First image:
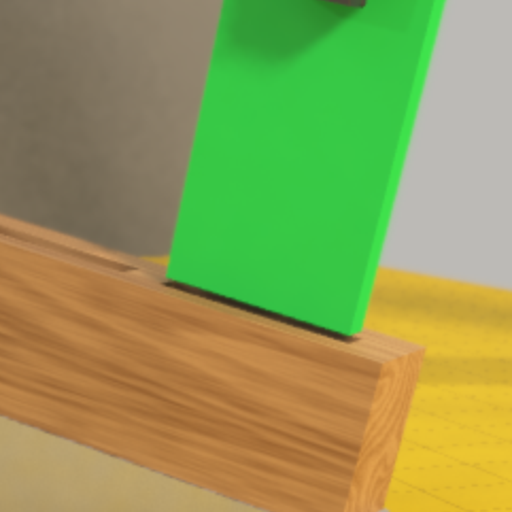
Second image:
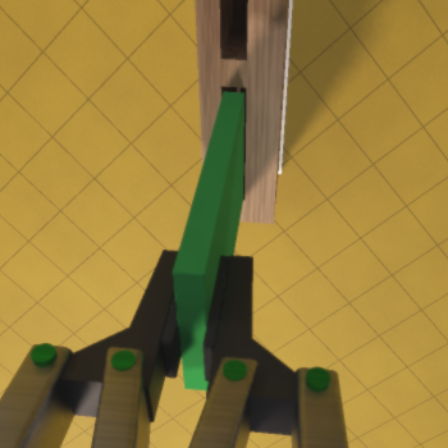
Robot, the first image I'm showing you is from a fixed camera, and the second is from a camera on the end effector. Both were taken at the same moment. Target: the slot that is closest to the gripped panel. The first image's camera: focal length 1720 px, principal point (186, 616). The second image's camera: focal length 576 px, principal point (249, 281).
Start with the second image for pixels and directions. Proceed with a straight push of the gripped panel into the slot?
Yes. It's lined up and straight, so push it straight in.
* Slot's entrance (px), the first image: (259, 311)
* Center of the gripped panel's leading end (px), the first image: (262, 304)
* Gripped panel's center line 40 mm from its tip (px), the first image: (314, 77)
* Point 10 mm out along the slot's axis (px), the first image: (271, 256)
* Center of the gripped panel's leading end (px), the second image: (234, 150)
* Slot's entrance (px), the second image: (233, 147)
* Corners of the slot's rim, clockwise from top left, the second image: (221, 86), (246, 87), (244, 200), (222, 198)
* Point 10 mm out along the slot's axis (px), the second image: (230, 165)
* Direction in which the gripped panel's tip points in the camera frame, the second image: [0.10, -0.69, 0.72]
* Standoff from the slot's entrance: 1.2 mm
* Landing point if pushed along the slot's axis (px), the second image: (234, 148)
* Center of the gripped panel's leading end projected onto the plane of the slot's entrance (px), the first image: (260, 311)
